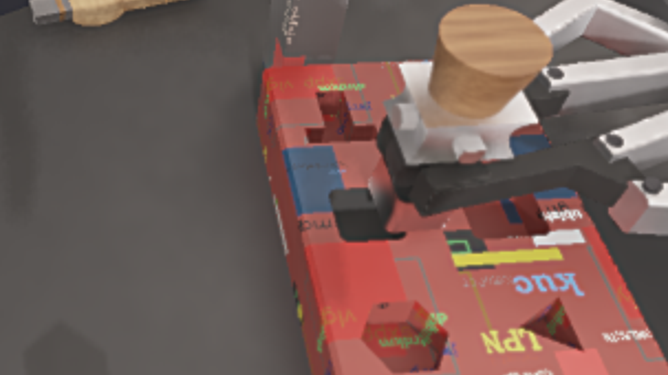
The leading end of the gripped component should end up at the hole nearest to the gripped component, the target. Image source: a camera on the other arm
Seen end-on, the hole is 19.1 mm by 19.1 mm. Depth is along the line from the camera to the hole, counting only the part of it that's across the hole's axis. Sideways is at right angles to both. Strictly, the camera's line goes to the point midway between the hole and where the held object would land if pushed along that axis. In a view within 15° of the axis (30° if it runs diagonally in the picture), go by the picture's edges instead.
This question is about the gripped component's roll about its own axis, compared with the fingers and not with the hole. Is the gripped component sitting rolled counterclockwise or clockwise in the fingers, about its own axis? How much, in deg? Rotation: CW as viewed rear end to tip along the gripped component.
10° clockwise
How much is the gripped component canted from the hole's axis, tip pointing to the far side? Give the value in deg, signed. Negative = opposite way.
1
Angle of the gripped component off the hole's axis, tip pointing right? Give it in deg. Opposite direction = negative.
-5
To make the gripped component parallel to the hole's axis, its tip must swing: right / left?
right
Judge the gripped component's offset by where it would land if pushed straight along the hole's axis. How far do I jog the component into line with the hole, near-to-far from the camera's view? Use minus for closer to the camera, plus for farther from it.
-6 mm
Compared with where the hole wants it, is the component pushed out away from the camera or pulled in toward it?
Pushed out
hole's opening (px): [367, 213]
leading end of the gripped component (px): [405, 204]
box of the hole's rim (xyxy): [326, 185, 409, 243]
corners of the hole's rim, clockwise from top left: [326, 189], [391, 185], [409, 239], [341, 243]
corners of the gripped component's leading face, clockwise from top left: [367, 181], [424, 178], [445, 228], [385, 233]
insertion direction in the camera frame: [-0.03, 0.65, 0.76]
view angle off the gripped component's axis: 41°
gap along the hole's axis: 2 mm
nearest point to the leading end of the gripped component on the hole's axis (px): [368, 208]
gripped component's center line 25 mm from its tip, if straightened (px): [428, 144]
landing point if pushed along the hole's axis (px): [403, 210]
